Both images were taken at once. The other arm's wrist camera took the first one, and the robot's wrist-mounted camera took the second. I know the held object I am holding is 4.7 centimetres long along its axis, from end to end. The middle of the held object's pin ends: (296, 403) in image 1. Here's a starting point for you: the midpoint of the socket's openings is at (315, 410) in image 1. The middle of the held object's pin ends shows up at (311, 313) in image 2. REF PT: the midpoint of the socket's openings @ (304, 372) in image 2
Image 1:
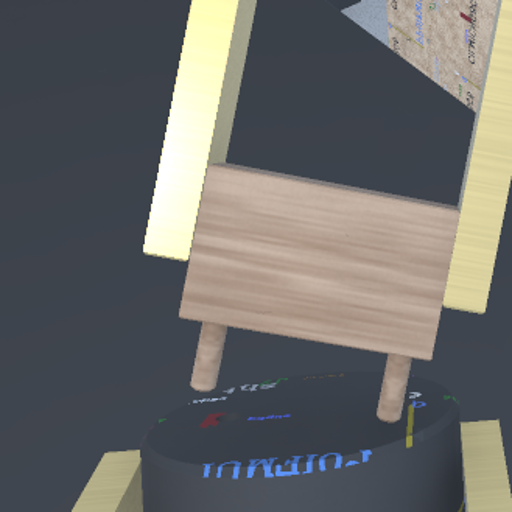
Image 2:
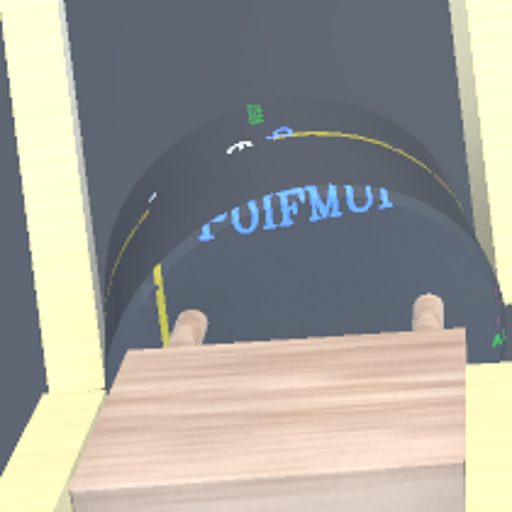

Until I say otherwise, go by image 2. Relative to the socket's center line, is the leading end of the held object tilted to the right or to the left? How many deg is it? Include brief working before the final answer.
Leading end at (311, 313)
30 mm back along its center line: (288, 425)
If it were straight, that would be at (340, 424)
The difference has a component of 50.3 px to the left
At about 7.02 px/mm, that's 50.3 / 7.02 = 7.2 mm
Its back end leans asin(7.2 / 30) = 14° that way, so its leading end points to the right
=> Right, 14 degrees
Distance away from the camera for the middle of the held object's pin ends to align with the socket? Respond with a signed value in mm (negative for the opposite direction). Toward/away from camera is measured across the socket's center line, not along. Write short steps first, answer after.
Image 2: leading end at (311, 313), socket at (304, 372)
Image 1: leading end at (296, 403), socket at (315, 410)
Let g be the gap along the axis, d the offset away from image 2's camera, and s the offset to the right in image 2
s ≈ 3.5 mm
In image 2 it looks -9.0 mm out along the axis: 0.59 g + 0.81 d - 0.01 s = -9.0
In image 1 it looks 1.8 mm out along the axis: 0.96 g + 0.28 d + 0.01 s = 1.8
Solving: g = 6.4 mm, d = -15.8 mm
=> +15.8
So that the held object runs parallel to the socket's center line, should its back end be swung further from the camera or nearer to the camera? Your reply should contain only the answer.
Further
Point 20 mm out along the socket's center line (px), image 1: (311, 324)
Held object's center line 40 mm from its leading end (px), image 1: (332, 219)
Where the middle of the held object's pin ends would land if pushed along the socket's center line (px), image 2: (306, 293)
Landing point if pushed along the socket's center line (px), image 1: (297, 433)
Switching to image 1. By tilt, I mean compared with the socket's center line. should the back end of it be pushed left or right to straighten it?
left
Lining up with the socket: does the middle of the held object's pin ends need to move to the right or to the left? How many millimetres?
Right, 4.1 mm
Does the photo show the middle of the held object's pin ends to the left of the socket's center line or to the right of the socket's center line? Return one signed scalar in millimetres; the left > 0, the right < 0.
+4.1
